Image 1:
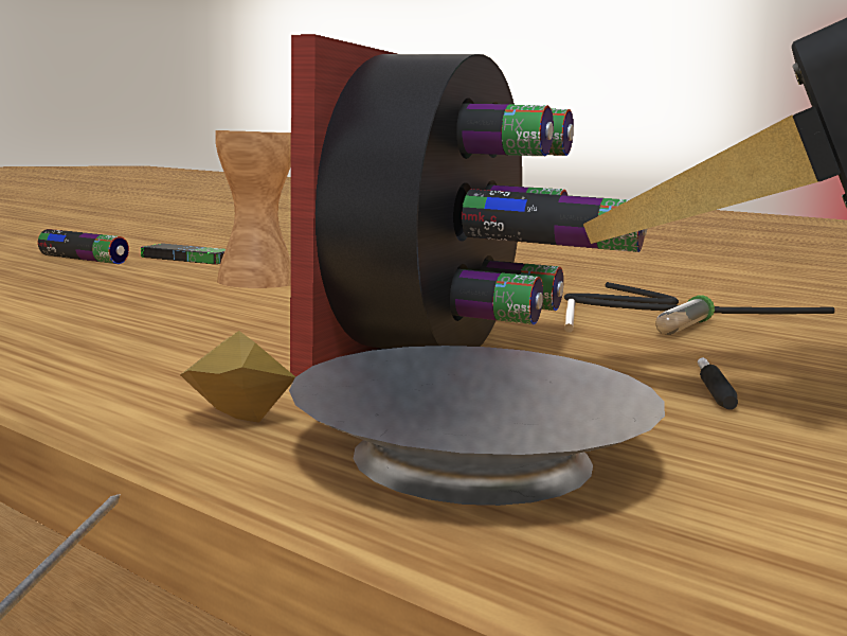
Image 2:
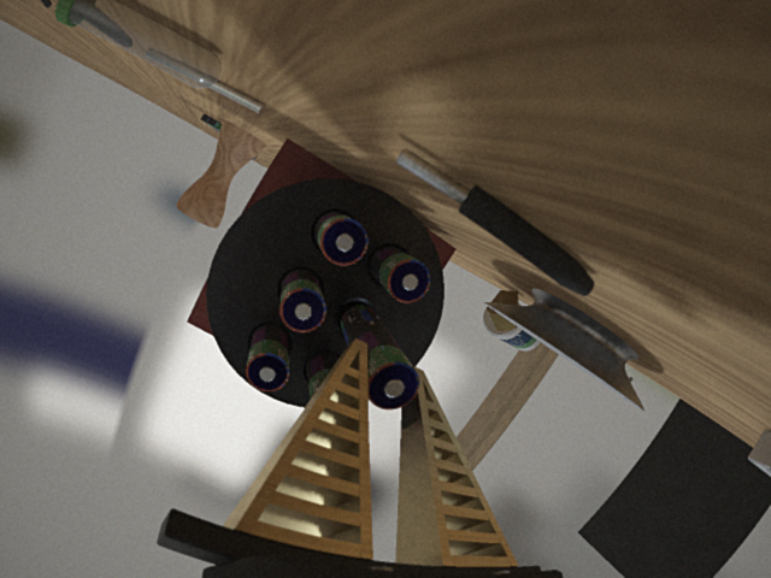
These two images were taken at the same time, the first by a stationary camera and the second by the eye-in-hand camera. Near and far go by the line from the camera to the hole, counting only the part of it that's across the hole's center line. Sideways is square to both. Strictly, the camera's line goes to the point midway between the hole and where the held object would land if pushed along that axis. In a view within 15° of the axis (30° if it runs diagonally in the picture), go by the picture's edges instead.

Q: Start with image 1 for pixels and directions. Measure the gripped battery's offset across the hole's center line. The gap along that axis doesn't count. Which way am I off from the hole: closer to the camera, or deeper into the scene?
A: Closer to the camera.
